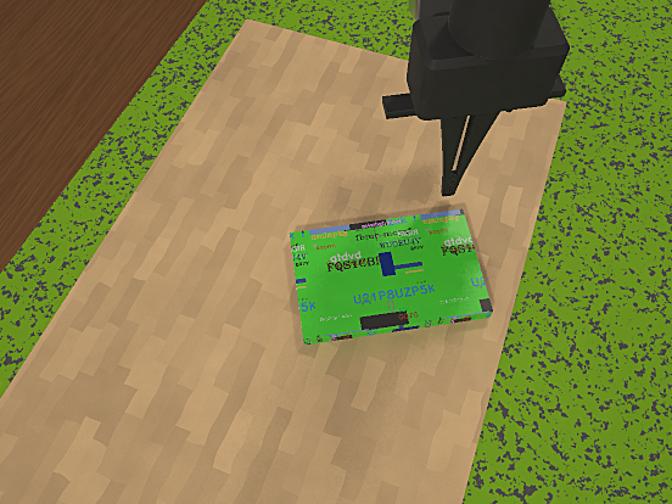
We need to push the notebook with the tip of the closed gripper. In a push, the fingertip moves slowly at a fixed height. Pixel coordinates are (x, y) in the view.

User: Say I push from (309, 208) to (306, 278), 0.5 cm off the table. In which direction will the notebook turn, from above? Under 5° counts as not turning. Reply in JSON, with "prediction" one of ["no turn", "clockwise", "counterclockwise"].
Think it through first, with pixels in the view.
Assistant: In the view, it goes mostly down.
The center of mass is at (387, 274).
The push's line passes left of the center of mass.
Pushing down, left of the center of mass, turns it counterclockwise.
Answer: {"prediction": "counterclockwise"}
